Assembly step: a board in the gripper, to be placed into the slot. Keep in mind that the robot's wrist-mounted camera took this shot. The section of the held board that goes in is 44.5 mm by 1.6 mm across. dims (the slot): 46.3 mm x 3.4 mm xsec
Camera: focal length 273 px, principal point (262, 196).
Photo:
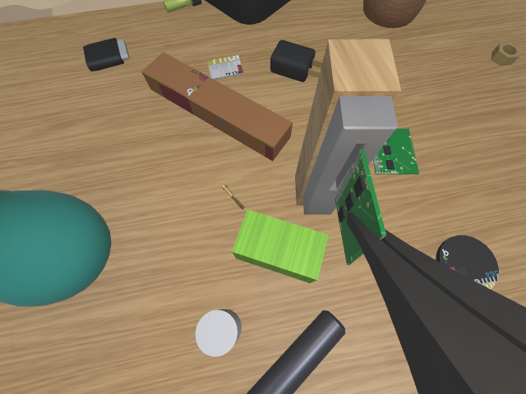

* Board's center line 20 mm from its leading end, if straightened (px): (352, 218)

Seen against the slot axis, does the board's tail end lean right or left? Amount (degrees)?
4.2° right

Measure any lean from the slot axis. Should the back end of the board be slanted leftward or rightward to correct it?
It should be slanted leftward.
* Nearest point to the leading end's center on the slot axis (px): (345, 177)
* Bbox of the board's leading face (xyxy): [334, 149, 363, 198]

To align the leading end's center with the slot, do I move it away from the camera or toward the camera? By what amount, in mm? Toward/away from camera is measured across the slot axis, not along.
0.2 mm toward
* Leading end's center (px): (347, 177)

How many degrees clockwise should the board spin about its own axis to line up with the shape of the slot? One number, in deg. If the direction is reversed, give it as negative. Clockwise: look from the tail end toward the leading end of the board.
0.2

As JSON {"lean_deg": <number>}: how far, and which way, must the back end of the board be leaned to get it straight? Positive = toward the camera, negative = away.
{"lean_deg": -4.3}

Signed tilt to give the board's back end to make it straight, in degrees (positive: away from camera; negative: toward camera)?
+4.3°
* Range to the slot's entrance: 13.5 cm
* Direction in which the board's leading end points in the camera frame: [-0.05, -0.89, 0.45]
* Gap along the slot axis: 3.4 mm
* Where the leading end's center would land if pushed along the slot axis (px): (346, 170)
